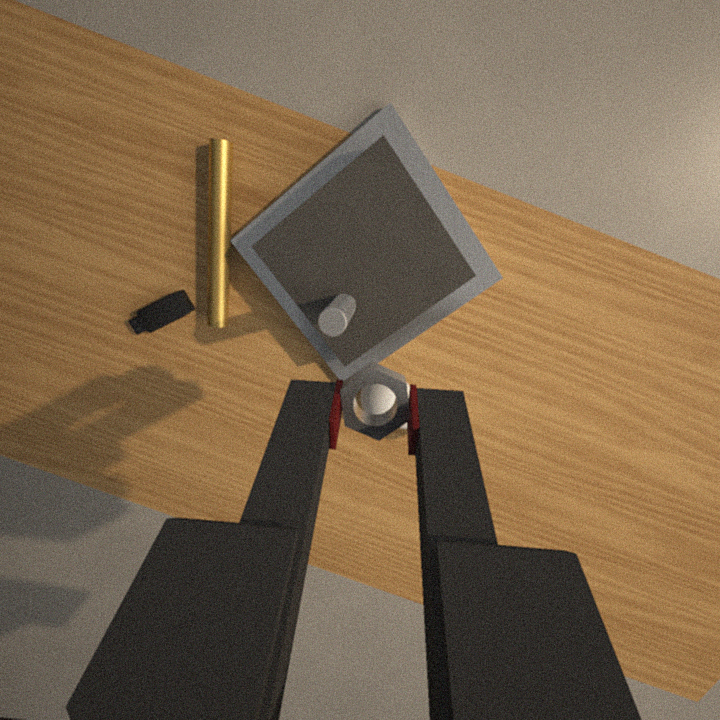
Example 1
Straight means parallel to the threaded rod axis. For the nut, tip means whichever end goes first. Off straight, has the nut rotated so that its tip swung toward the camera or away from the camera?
Away from the camera
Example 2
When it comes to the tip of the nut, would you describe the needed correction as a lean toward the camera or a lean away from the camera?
Toward
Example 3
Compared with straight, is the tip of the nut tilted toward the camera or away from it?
The tip is tilted 6.0° away from the camera.
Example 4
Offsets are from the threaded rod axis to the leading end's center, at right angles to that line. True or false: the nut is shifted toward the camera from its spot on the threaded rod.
False
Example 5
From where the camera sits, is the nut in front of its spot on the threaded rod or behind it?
behind
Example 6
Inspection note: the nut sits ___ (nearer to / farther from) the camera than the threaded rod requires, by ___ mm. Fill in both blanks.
Farther from, 7.3 mm
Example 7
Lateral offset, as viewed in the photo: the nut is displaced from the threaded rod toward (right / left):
Right
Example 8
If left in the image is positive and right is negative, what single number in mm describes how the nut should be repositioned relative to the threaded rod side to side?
+18.9 mm
